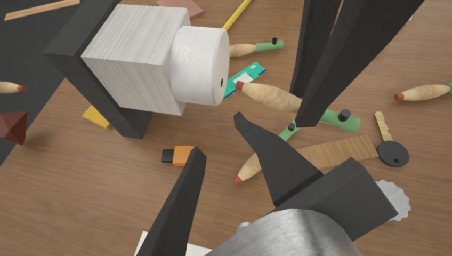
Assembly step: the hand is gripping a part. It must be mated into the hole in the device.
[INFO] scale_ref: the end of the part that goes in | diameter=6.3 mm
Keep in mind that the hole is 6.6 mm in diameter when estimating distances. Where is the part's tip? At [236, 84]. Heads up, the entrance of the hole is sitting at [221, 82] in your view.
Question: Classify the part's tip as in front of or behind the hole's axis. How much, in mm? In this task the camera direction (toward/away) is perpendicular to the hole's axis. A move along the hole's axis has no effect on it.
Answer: Unclear from this view: probably between 8.0 mm in front and 8.0 mm behind. I'd look again from closer, or from another side.
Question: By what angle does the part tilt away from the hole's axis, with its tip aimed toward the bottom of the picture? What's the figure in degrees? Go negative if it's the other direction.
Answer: -12
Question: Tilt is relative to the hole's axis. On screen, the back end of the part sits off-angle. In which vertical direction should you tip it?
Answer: Up
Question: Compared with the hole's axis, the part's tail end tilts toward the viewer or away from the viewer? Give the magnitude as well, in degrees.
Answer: toward, 9 deg
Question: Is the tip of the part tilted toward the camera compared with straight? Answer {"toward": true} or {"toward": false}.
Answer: {"toward": false}
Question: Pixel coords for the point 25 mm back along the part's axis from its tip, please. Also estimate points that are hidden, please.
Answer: [269, 96]
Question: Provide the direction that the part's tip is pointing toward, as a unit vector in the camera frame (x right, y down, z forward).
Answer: [-0.89, -0.37, 0.28]
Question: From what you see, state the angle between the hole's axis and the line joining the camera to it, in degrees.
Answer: 79 deg
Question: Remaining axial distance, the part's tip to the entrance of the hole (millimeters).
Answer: 10.8 mm
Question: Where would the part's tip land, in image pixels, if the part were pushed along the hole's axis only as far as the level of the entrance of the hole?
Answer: [222, 82]
